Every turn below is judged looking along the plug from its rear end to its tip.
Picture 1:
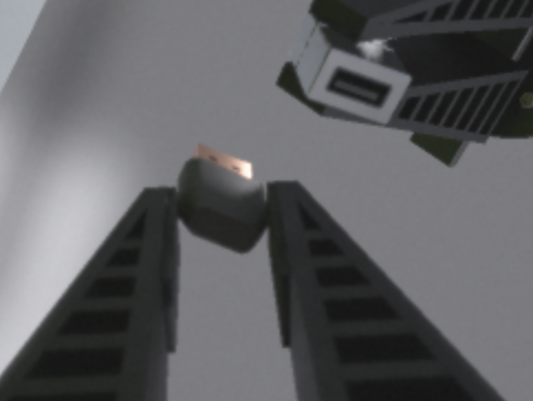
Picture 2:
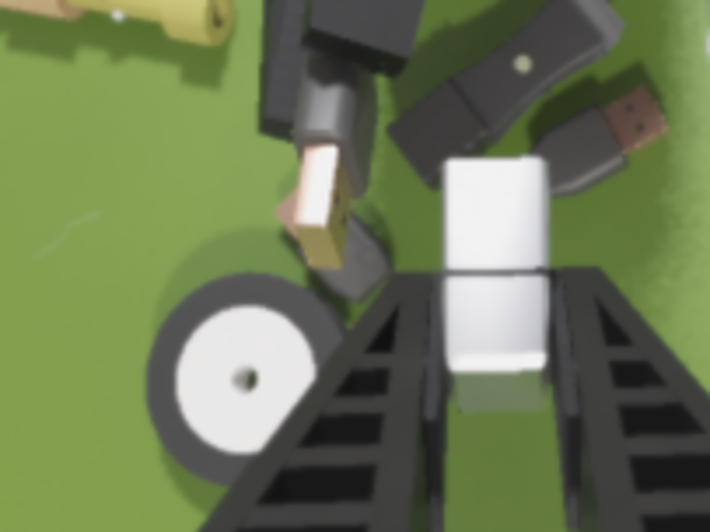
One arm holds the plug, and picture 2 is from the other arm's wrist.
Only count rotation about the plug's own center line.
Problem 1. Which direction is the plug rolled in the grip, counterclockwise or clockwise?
clockwise
